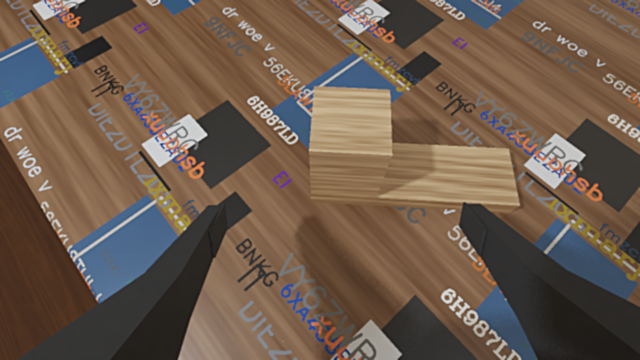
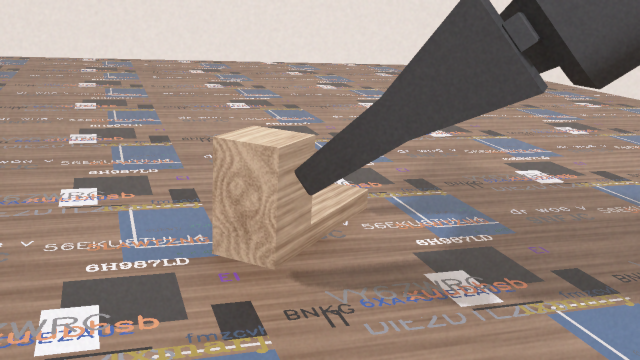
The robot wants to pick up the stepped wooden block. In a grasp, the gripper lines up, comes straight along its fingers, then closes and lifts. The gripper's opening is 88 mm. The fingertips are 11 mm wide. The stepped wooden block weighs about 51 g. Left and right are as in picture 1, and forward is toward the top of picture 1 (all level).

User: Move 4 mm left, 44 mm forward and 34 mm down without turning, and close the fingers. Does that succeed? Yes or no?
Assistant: Yes

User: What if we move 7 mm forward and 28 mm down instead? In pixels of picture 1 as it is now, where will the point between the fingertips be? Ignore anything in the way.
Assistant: [339, 221]

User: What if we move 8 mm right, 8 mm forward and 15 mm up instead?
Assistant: [368, 179]
